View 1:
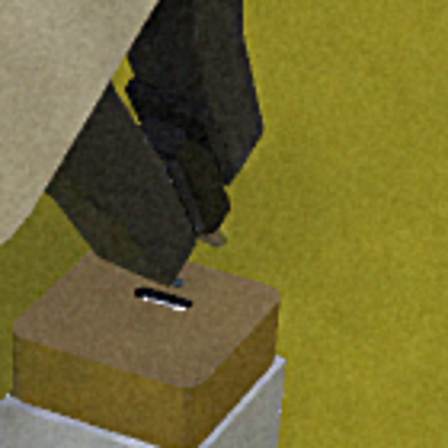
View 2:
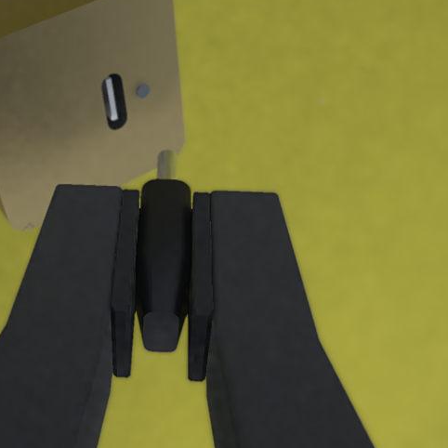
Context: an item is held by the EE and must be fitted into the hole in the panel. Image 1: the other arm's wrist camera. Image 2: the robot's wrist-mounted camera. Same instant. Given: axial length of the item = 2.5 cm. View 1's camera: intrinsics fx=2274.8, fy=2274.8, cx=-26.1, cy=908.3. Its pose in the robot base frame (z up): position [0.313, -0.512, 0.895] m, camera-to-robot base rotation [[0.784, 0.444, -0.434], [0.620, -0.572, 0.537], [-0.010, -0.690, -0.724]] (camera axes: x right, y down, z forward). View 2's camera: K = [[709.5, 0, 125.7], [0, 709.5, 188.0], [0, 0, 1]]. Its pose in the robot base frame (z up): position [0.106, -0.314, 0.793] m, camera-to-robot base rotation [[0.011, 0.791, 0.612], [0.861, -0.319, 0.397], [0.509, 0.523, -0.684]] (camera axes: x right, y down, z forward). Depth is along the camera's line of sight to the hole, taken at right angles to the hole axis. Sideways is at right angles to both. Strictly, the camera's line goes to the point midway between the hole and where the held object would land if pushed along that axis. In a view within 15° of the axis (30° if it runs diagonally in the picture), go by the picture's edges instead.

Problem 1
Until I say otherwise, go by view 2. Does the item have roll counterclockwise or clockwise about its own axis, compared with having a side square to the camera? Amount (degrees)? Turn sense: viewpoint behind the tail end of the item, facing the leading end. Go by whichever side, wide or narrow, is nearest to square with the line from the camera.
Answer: 0°
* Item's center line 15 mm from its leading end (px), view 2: (163, 259)
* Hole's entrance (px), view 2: (114, 102)
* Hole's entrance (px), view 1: (163, 298)
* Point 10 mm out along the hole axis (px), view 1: (166, 234)
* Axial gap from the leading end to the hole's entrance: 11.6 mm
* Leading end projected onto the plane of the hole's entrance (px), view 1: (196, 307)
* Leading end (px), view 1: (201, 232)
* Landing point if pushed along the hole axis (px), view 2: (121, 131)
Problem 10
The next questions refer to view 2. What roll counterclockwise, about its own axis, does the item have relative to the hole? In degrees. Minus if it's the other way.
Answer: -7
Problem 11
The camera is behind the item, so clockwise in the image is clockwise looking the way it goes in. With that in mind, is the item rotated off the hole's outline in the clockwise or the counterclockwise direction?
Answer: It's rotated off in the clockwise direction.
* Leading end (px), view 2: (166, 173)
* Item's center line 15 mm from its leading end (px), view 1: (177, 176)
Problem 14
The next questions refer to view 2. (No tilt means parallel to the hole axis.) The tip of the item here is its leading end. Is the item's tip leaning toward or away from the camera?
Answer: It's leaning away from the camera.
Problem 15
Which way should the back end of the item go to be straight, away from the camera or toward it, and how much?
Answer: Away from the camera, 20 degrees.
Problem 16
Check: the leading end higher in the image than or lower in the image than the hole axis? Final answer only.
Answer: Lower
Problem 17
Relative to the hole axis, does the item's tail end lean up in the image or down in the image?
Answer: Down
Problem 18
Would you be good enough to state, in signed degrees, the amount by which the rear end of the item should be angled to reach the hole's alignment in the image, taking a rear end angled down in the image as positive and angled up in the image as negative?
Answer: -29°
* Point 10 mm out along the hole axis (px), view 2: (154, 137)
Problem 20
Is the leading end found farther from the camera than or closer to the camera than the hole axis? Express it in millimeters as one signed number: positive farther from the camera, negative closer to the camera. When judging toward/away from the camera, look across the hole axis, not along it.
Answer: 4.5
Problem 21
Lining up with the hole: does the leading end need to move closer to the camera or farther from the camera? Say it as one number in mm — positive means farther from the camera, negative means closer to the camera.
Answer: -4.5
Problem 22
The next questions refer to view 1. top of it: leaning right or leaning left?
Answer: left
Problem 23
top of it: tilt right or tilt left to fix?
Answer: right
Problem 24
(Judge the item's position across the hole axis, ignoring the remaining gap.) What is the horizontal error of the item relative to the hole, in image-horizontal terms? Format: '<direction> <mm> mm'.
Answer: right 4.7 mm
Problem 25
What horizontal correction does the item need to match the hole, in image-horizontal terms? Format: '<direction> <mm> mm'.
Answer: left 4.7 mm
